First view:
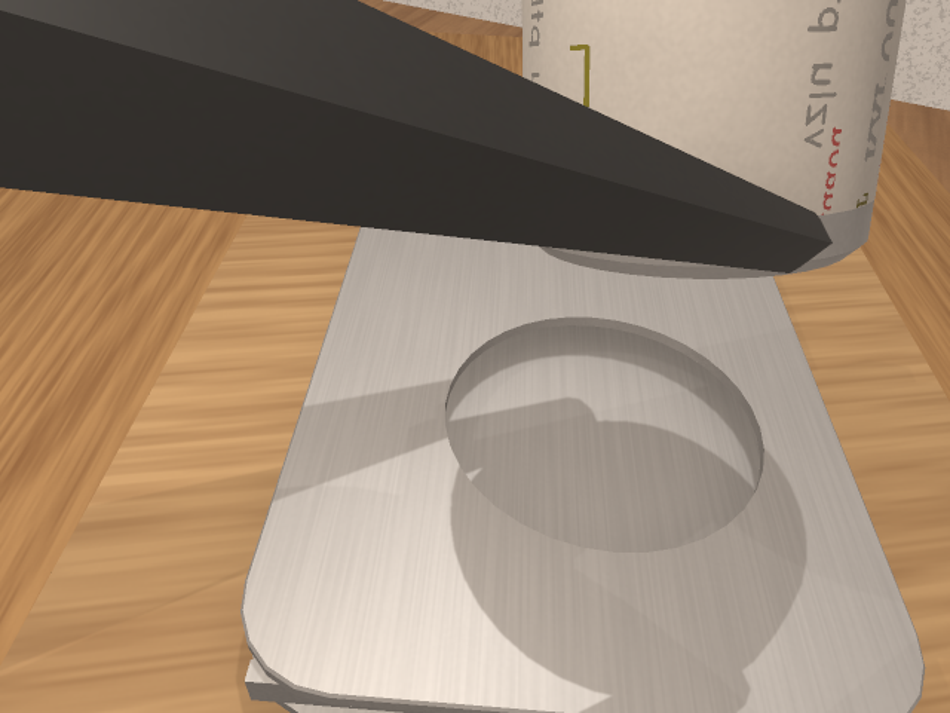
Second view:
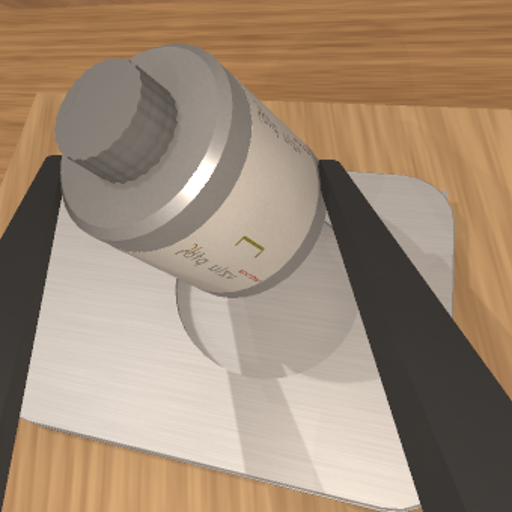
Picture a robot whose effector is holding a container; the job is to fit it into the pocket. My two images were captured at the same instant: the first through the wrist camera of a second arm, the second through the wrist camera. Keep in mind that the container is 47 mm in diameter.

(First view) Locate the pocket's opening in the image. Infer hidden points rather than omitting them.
(602, 416)

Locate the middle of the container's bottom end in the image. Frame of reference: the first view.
(686, 240)

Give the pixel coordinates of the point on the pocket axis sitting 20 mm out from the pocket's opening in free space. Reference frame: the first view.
(622, 330)

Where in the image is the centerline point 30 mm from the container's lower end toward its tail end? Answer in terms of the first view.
(701, 14)

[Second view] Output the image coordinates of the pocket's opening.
(264, 283)

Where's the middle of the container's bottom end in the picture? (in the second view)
(247, 212)

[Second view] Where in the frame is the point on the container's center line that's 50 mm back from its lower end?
(128, 129)

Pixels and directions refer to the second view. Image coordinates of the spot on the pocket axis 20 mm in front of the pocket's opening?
(255, 259)

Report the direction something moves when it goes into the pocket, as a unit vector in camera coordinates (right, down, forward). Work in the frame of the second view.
[0.27, 0.51, 0.81]

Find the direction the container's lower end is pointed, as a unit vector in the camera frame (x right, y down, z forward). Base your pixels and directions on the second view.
[0.61, 0.42, 0.68]

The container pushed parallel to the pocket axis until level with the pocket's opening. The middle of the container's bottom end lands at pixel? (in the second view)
(265, 264)

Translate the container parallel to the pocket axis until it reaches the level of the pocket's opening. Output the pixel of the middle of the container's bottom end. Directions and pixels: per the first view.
(637, 416)

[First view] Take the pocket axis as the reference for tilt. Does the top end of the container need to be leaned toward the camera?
Yes

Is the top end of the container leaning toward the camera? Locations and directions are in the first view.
No

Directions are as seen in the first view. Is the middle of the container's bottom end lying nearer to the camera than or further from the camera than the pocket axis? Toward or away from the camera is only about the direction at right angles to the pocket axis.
Further

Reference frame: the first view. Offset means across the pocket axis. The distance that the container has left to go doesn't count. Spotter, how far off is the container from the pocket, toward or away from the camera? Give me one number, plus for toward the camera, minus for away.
-2 mm

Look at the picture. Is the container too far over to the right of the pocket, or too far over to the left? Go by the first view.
right

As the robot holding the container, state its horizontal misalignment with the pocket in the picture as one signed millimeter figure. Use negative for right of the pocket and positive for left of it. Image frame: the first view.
-6 mm

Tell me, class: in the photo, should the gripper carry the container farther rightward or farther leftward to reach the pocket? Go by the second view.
It should carry it farther leftward.
